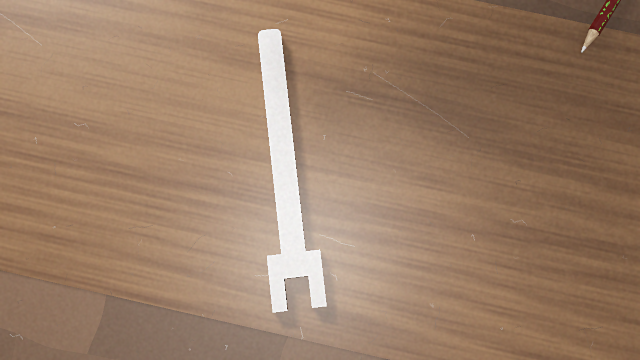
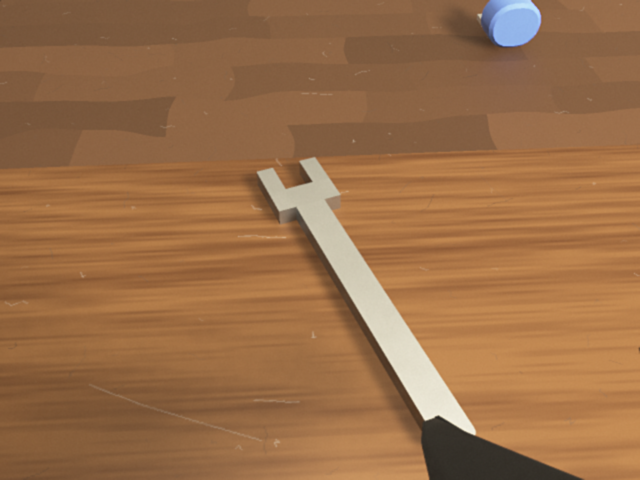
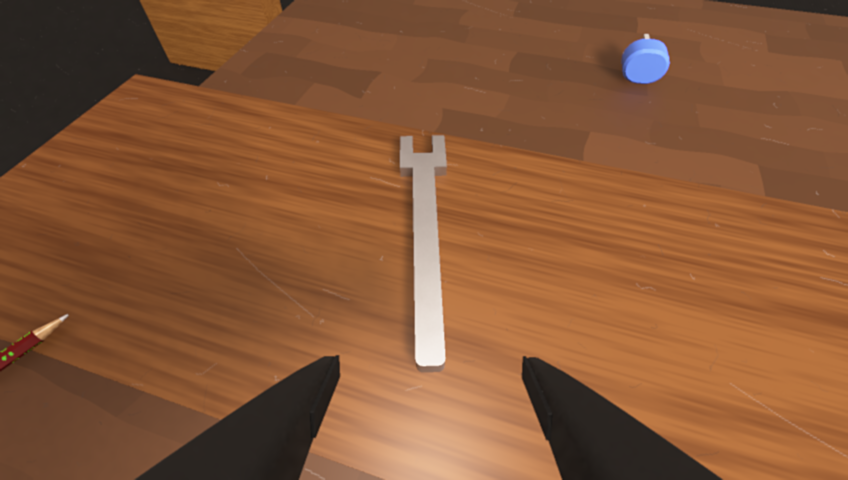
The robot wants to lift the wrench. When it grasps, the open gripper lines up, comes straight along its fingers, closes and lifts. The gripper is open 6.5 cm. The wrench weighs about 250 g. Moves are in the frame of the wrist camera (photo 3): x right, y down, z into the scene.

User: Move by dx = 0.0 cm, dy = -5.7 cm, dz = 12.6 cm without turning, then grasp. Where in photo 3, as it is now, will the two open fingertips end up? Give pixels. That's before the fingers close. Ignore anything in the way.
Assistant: (377, 221) and (478, 221)

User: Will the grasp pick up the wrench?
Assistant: No
